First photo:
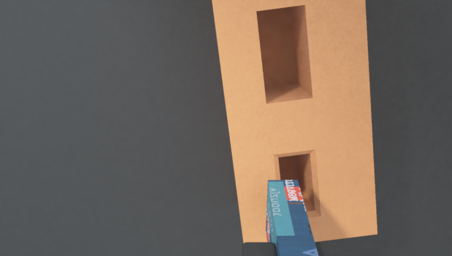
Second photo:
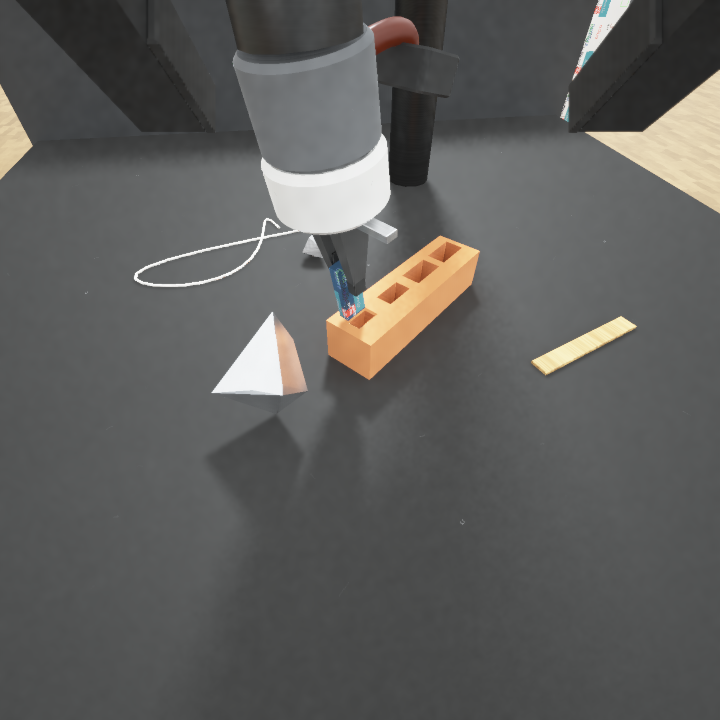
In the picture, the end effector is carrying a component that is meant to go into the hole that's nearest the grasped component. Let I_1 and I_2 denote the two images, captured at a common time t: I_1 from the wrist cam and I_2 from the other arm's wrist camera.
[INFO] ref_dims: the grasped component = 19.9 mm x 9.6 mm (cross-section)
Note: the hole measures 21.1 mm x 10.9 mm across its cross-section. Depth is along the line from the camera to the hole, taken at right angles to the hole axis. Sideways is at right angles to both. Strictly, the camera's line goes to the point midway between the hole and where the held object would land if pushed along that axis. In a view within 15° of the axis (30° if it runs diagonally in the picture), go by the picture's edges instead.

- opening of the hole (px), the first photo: (297, 186)
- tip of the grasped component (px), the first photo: (281, 205)
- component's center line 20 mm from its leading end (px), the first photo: (288, 244)
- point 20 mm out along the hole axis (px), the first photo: (308, 210)
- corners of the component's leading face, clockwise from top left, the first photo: (267, 179), (297, 179), (293, 230), (265, 230)
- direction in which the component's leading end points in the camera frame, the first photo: [0.00, -0.41, 0.91]
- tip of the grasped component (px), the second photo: (352, 311)
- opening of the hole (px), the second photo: (362, 317)
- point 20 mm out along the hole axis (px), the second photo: (362, 298)
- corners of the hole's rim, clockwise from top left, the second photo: (349, 321), (364, 308), (374, 314), (359, 327)
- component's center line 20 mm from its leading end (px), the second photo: (349, 294)
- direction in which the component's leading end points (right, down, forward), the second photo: [0.12, 0.60, 0.79]
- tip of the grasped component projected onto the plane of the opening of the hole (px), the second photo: (352, 316)
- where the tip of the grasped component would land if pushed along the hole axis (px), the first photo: (279, 199)

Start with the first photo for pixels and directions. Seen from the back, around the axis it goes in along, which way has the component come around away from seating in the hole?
Clockwise

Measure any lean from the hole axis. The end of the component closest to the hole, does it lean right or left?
It leans right.

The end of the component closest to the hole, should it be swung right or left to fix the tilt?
It should be swung left.

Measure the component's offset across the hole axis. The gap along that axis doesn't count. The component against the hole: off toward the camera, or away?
away

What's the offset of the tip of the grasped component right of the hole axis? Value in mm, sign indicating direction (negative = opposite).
-7.6

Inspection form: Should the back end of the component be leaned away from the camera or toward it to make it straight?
The back end should be leaned 9° toward the camera.

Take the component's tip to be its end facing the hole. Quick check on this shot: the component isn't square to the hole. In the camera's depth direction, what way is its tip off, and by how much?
Toward the camera, 9°
